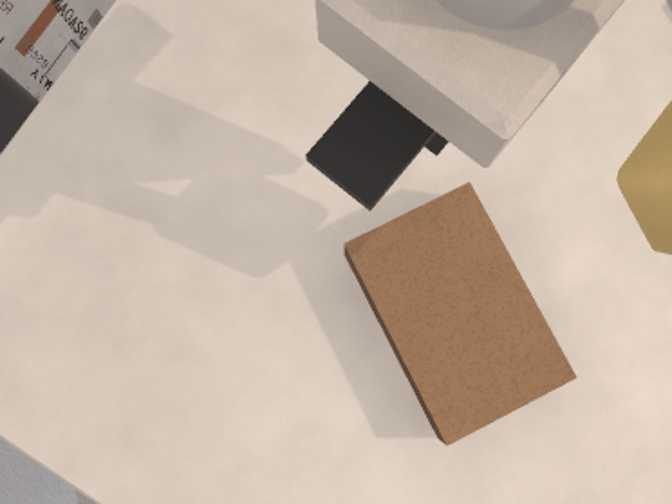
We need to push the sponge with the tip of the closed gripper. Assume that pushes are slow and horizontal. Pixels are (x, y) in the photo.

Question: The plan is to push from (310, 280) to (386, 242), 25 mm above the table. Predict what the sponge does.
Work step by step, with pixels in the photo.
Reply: In the photo, it goes mostly right.
The center of mass is at (453, 312). Projected to the push's height, it's at (457, 310).
The push's line passes above the center of mass.
Pushing right, above the center of mass, turns it clockwise.
Answer: It slides, and turns clockwise by about 20° (seen from above).
